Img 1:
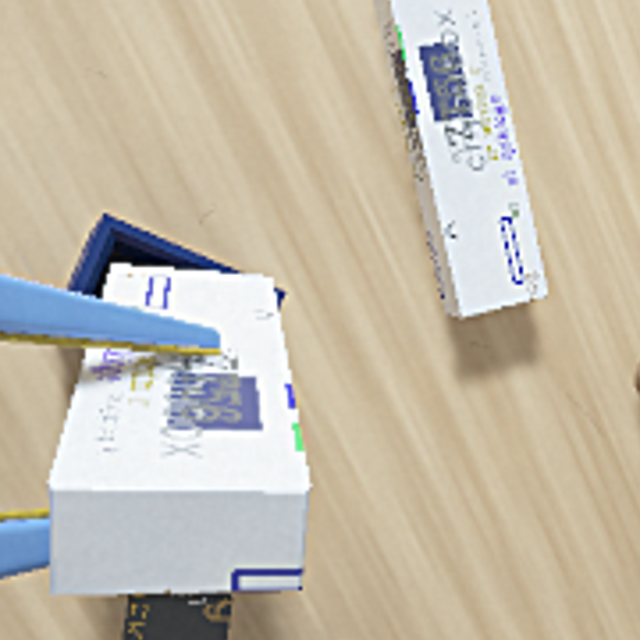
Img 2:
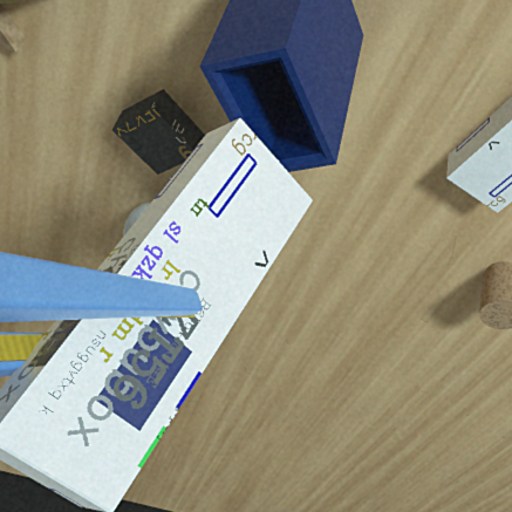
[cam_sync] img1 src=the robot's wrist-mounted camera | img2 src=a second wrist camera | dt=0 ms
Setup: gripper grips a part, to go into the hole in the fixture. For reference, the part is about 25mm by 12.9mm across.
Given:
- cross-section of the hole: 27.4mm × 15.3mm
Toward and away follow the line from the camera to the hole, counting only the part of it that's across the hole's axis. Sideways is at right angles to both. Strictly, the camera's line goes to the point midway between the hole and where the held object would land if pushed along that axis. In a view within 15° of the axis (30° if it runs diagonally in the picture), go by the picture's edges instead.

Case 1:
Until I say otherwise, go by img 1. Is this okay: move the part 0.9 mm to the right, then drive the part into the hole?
Not yet. That move goes the wrong way. Tilt the part's back end 8° to the right and 16° toward the top of the picture, pivoting on its tip. Turn it 21° clockwise, as seen from its back end. Shift the part 0.9 mm to the left. Then guide it straight in.
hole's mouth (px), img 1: (175, 308)
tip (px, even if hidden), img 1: (192, 306)
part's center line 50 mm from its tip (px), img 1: (187, 422)
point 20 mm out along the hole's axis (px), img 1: (188, 310)
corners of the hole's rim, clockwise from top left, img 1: (116, 238), (263, 300), (231, 374), (82, 317)
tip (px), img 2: (261, 166)
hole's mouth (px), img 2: (271, 118)
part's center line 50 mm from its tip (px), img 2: (141, 333)
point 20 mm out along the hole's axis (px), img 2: (255, 170)
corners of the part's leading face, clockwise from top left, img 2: (210, 132), (241, 118), (310, 198), (279, 207)
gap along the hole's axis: 17.9 mm
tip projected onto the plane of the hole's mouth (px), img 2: (276, 119)
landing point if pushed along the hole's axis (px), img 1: (181, 305)
